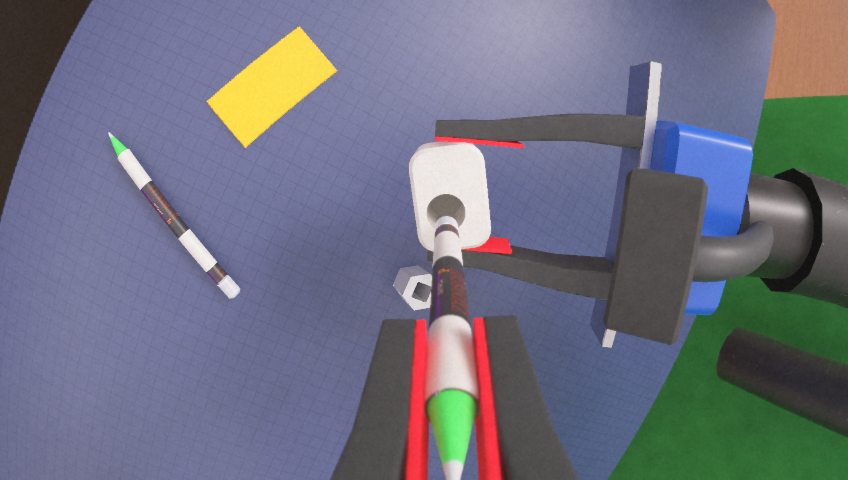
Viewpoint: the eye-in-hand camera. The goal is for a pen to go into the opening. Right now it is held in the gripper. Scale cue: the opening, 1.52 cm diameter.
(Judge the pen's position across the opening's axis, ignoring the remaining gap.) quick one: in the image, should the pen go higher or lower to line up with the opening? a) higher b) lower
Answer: a
